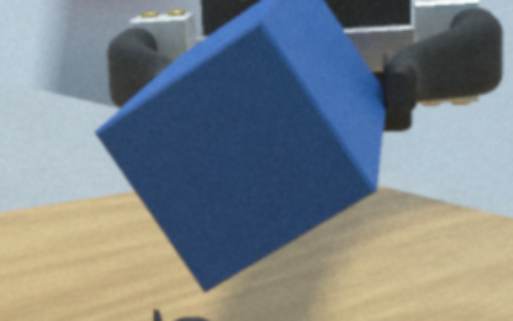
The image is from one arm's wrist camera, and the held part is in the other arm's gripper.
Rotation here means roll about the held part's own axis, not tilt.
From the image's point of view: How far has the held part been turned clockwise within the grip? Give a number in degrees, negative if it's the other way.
-31
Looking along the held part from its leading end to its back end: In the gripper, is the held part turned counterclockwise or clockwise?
counterclockwise
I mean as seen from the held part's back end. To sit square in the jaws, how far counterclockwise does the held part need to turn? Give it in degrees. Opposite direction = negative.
+31
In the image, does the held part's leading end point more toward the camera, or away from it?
toward
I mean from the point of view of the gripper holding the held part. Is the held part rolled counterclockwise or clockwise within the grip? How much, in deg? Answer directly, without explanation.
31° clockwise
